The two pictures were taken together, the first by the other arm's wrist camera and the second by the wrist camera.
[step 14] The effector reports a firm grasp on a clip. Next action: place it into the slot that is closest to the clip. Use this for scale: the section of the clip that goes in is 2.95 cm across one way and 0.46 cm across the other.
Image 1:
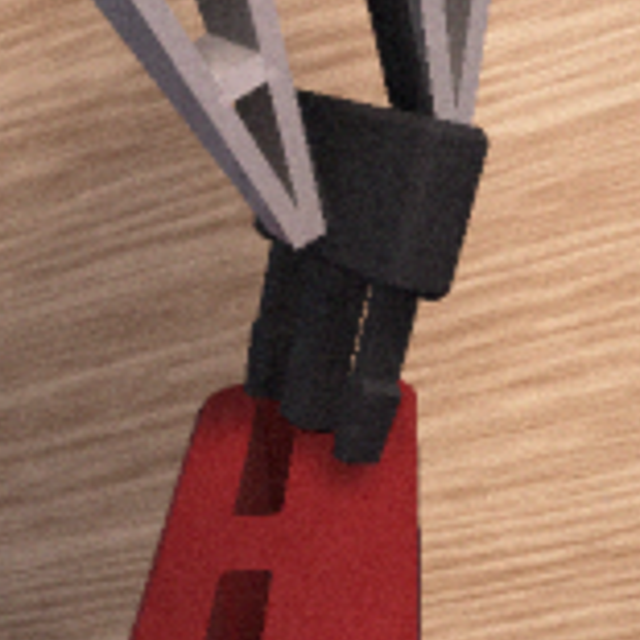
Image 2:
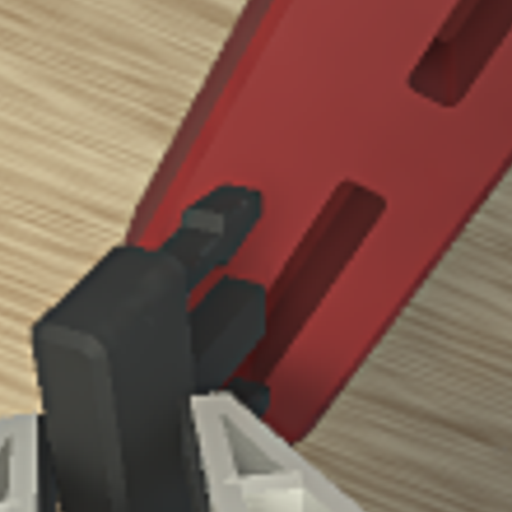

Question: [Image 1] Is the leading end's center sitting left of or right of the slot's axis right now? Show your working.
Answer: Leading end at [306, 425], slot at [269, 448]
Gap along the axis ≈ 2.0 mm
Pushed straight in, it lands at [307, 442]
Its miss has a component of 38.4 px right
Scale that way ≈ 8.7 px/mm
Offset = 38.4 / 8.7 = 4.4 mm
Final answer: right
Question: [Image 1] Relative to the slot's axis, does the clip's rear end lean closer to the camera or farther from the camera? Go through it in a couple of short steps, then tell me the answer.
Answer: If it were straight, the clip would be seen about 65° from end-on
It's seen about 77° from end-on
Its rear end leans 77 - 65 = 12° farther from the camera, so its leading end points closer to the camera
Final answer: farther
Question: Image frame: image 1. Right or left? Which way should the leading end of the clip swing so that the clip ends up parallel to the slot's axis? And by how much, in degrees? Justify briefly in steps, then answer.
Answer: Leading end at [306, 425]
30 mm back along its center line: [370, 125]
If it were straight, that would be at [278, 131]
The difference has a component of 96.1 px right
At about 10.29 px/mm, that's 96.1 / 10.29 = 9.3 mm
Its rear end leans asin(9.3 / 30) = 18° that way, so its leading end points left
Final answer: right, 18°
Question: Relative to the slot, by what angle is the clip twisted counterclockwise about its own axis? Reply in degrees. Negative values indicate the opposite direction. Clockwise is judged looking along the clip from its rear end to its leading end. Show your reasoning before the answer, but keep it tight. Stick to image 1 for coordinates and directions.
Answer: Across its leading end, its midline runs from [288, 424] to [323, 427]
Matched to the slot, that would run from [286, 421] to [325, 430]
So it's rolled about 30° counterclockwise
Final answer: +30
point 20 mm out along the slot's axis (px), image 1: [248, 268]
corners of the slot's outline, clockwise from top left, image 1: [259, 393], [302, 389], [282, 514], [231, 517]
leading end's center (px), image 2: [246, 301]
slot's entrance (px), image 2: [289, 303]
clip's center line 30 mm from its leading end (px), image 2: [94, 478]
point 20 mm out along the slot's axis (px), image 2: [273, 417]
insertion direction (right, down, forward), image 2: [0.19, -0.59, 0.78]
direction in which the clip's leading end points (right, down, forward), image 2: [0.52, -0.58, 0.62]
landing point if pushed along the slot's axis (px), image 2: [248, 291]
